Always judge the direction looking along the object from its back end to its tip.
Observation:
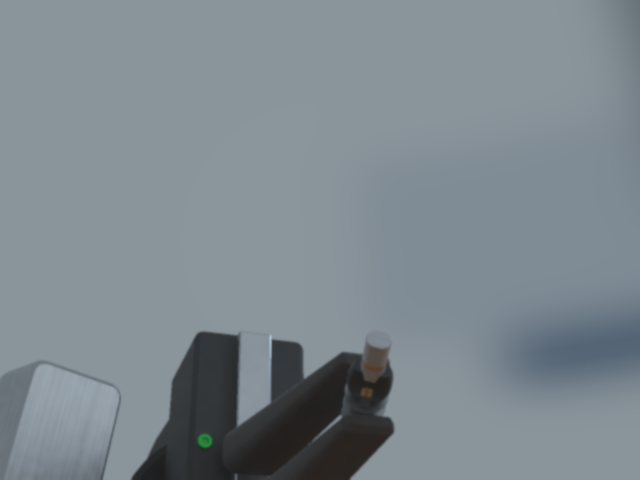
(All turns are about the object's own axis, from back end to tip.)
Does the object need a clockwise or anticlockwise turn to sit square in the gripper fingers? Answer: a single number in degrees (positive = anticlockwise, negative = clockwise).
-14.5
